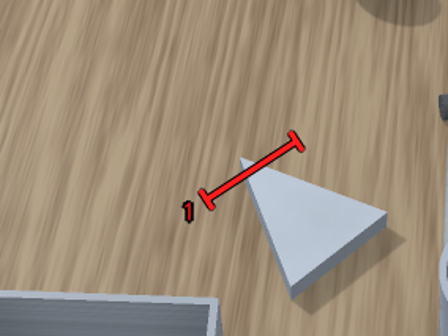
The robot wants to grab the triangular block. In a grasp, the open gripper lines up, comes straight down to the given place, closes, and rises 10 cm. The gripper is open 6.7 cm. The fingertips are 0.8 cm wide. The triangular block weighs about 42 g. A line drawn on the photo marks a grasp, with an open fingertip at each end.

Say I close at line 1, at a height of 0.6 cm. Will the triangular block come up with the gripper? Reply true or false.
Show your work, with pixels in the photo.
Open fingertips: (206, 199) and (296, 141)
Way in: clear.
The fingers overlap it by 0.9 cm from their tips.
Width at the pads: 0.8 cm
Once gripped, the pads press on it about 25° from head-on.
Weight: about 42 g
Center of mass: (305, 224), 5.0 cm horizontally from the middle of where it's gripped
The pads can hold that.
Answer: true
